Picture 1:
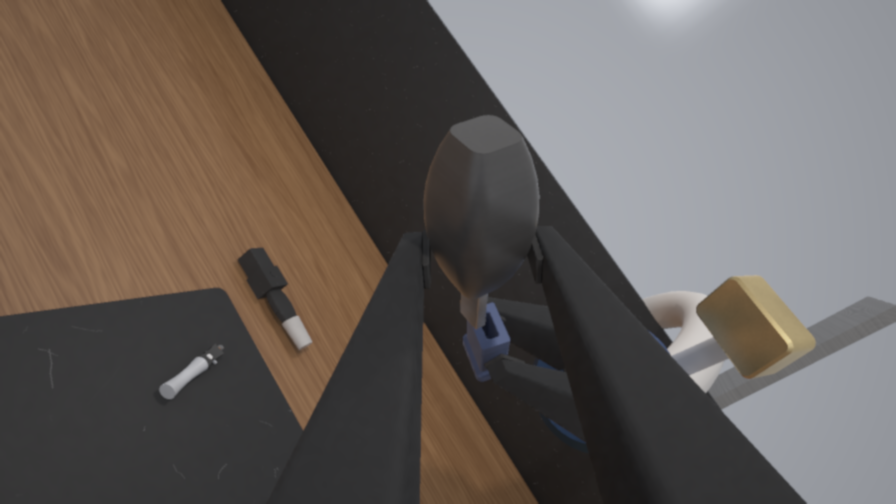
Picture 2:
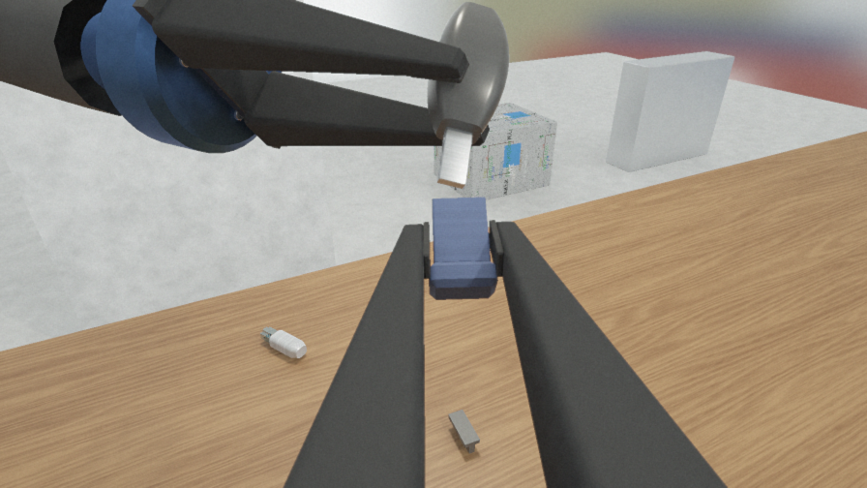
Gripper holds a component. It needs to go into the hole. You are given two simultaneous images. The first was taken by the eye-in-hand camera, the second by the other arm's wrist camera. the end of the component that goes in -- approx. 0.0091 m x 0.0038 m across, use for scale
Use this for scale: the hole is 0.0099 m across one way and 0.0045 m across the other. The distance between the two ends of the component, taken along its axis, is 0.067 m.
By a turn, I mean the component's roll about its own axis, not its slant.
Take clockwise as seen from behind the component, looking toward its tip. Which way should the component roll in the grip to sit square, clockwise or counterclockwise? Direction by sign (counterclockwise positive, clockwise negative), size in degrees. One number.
-31

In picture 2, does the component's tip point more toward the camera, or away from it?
toward

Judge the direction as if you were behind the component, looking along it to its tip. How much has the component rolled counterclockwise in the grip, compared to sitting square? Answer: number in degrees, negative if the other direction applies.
31
